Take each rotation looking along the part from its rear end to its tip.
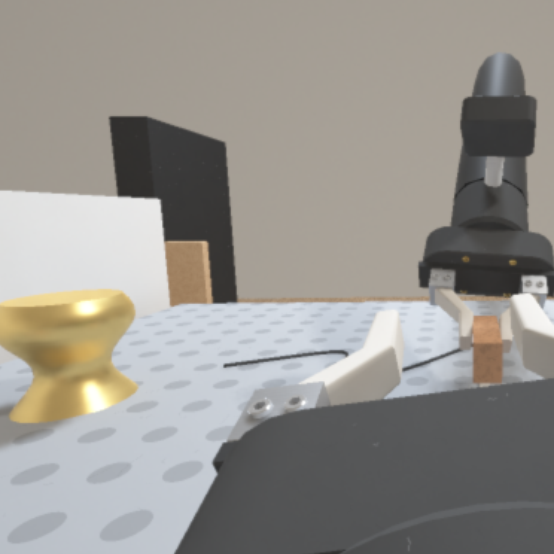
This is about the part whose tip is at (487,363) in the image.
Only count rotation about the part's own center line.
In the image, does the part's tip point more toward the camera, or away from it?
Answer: Toward
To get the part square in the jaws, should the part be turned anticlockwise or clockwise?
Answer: Anticlockwise
